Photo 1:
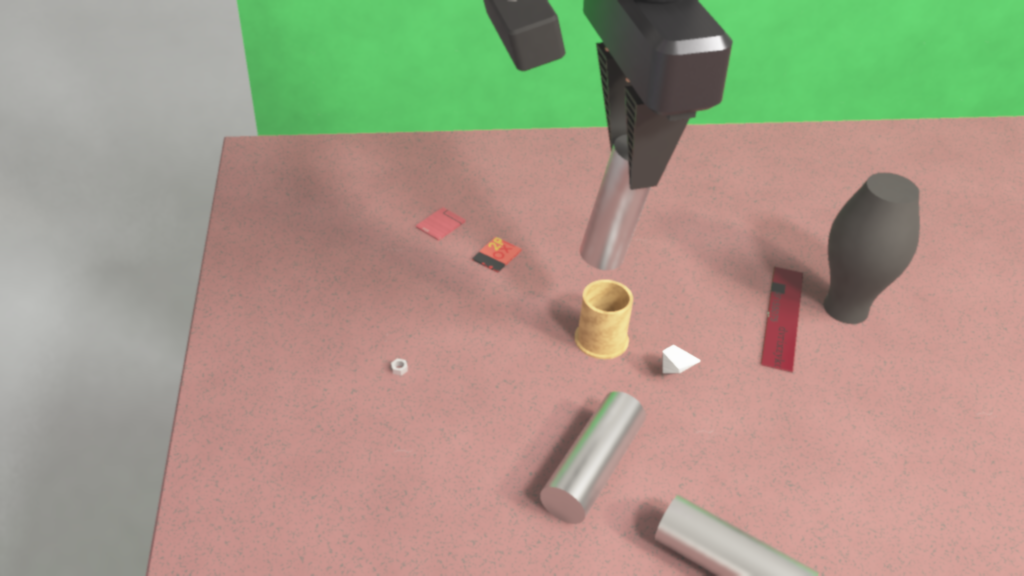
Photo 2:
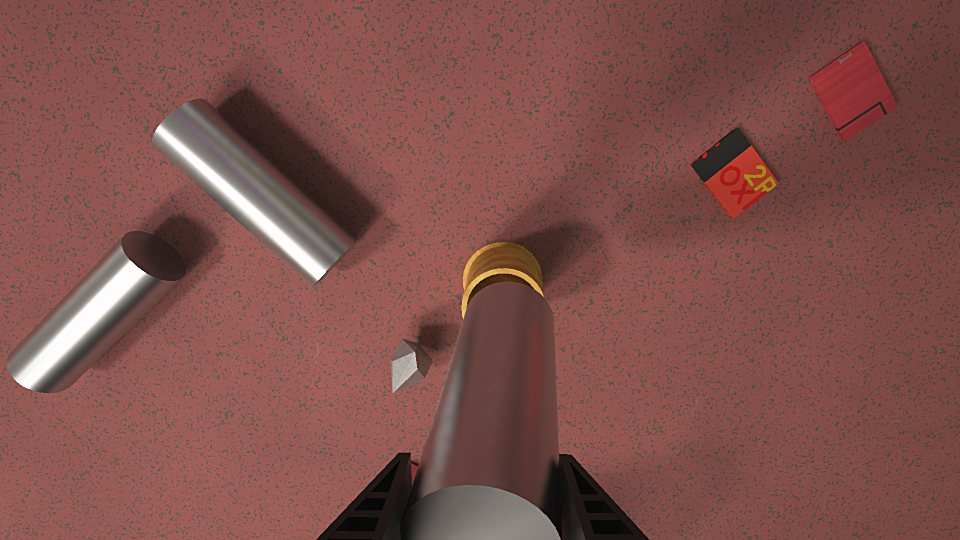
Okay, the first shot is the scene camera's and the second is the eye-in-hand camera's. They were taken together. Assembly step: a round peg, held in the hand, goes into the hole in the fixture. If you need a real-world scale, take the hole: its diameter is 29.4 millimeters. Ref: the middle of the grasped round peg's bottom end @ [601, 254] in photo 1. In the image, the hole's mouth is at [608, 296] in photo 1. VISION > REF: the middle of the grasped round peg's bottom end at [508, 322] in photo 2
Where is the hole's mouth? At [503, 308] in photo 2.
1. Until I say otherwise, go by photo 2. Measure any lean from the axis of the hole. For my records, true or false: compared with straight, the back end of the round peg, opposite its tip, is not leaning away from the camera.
False
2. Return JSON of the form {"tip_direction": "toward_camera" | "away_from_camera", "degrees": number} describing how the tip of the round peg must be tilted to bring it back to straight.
{"tip_direction": "away_from_camera", "degrees": 7}
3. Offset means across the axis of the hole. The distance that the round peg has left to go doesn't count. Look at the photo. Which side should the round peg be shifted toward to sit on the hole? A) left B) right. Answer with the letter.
A
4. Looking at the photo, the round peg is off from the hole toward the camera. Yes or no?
Yes
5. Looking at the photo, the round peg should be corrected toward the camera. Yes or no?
No
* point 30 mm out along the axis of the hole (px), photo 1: [613, 263]
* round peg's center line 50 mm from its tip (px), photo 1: [622, 195]
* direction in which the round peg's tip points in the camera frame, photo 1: [-0.19, 0.69, 0.70]
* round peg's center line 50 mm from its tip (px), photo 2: [495, 421]
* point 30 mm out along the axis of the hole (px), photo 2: [504, 337]
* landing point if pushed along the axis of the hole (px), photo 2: [507, 288]
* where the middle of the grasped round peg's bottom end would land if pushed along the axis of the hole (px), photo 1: [595, 297]
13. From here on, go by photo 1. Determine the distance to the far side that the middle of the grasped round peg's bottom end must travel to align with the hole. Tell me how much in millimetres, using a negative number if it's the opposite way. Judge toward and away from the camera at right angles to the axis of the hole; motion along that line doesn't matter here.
2
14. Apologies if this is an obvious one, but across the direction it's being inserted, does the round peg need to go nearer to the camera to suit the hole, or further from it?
further
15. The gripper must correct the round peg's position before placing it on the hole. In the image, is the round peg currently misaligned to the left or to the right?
To the left
